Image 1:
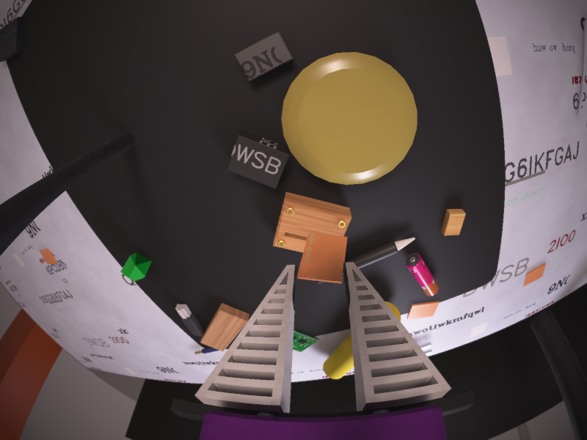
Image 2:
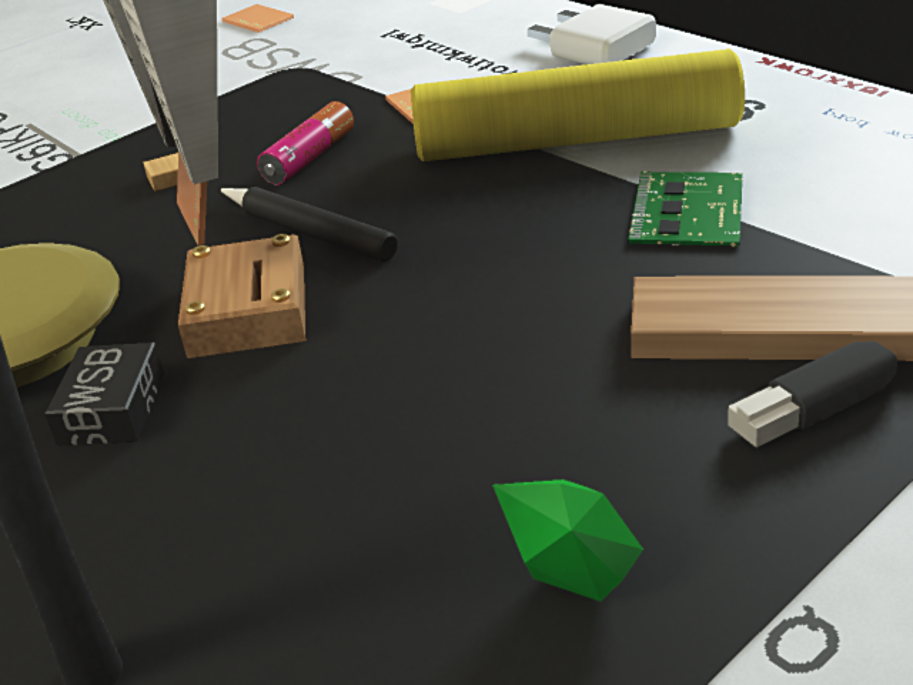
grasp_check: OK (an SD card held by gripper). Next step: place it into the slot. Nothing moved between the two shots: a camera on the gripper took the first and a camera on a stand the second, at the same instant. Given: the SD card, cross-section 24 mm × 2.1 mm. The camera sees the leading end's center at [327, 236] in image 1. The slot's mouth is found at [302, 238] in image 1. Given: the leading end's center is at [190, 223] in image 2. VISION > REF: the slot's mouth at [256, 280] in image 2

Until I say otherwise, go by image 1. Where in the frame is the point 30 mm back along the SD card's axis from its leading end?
[319, 277]
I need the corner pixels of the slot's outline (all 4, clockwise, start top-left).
[285, 232], [319, 240], [318, 243], [284, 235]
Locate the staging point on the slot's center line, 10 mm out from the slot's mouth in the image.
[301, 247]
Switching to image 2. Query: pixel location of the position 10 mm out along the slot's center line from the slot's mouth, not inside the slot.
[250, 253]
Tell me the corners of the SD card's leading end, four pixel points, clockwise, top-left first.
[176, 203], [183, 202], [204, 245], [197, 246]
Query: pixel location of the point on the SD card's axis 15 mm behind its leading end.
[191, 185]
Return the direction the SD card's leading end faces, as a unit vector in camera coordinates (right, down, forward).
[-0.17, 0.75, 0.64]
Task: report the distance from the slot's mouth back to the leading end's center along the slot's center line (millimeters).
17.6 mm
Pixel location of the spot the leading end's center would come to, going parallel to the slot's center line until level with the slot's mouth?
[202, 269]
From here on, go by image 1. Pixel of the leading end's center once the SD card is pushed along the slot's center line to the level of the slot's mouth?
[326, 220]
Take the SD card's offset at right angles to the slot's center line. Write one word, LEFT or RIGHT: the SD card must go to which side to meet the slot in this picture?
LEFT
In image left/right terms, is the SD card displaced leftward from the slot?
No
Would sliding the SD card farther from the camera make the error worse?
No
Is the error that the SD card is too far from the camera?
No
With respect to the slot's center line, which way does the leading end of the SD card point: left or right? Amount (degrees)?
right, 11°
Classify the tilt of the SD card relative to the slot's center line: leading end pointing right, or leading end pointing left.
right
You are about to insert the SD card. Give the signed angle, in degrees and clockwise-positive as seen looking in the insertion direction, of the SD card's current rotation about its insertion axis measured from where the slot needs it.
-19°
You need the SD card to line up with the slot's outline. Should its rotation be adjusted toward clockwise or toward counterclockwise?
It should be adjusted toward clockwise.
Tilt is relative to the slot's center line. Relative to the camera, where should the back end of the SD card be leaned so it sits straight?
Toward the camera
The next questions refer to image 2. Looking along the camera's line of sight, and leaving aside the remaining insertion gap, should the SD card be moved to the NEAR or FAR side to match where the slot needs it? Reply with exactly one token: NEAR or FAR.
NEAR
